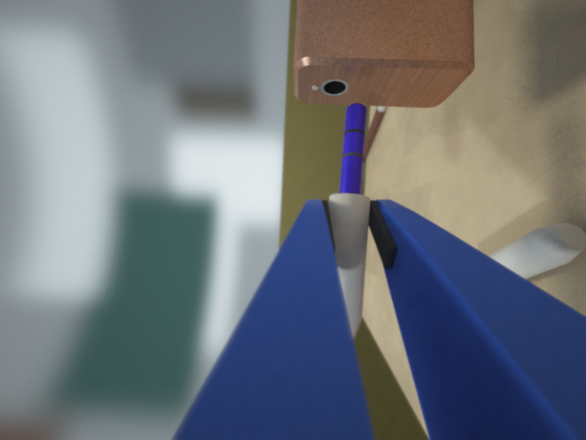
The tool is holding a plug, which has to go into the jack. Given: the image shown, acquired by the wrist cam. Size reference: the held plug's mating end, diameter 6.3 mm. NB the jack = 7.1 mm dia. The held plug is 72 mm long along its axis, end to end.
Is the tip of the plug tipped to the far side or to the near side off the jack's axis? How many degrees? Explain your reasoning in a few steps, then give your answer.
If it were straight, the plug would be seen about 61° from end-on
It's seen about 59° from end-on
Its tail end leans 61 - 59 = 2° to the near side, so its tip points to the far side
=> 2 degrees to the far side
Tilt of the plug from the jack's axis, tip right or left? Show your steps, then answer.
Tip at (356, 106)
50 mm back along its center line: (344, 263)
If it were straight, that would be at (351, 264)
The difference has a component of 7.5 px left
At about 3.4 px/mm, that's 7.5 / 3.4 = 2.2 mm
Its tail end leans asin(2.2 / 50) = 3° that way, so its tip points right
=> right
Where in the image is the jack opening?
(334, 87)
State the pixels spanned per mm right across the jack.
3.1
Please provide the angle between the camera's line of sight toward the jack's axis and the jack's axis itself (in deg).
58
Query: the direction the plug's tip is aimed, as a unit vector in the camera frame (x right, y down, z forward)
[0.10, -0.99, 0.12]
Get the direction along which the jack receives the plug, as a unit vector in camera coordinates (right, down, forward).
[0.05, -0.99, 0.10]
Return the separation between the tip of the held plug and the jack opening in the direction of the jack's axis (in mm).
6.3
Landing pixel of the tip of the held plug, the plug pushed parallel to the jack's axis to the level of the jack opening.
(357, 88)
